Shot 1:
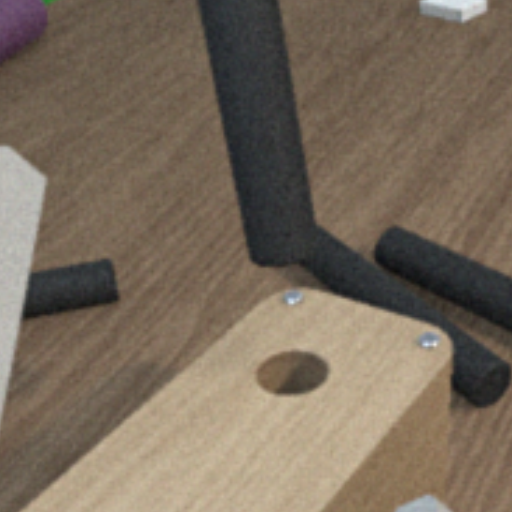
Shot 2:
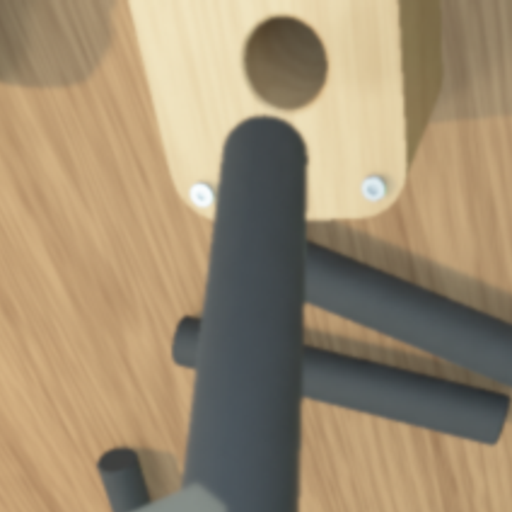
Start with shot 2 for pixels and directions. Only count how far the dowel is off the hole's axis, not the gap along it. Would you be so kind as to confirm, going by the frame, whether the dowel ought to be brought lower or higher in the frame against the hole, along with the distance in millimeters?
Higher, 4 mm
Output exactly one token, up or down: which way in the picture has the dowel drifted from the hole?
down
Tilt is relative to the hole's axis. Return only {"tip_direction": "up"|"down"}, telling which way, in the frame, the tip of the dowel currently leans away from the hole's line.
{"tip_direction": "up"}
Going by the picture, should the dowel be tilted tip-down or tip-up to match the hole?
tip-down
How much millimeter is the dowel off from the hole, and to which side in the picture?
3 mm to the right
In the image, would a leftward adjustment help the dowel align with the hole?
Yes
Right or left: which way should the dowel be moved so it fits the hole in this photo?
left
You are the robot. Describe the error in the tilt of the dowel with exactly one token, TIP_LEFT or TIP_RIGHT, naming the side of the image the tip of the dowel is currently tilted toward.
TIP_LEFT
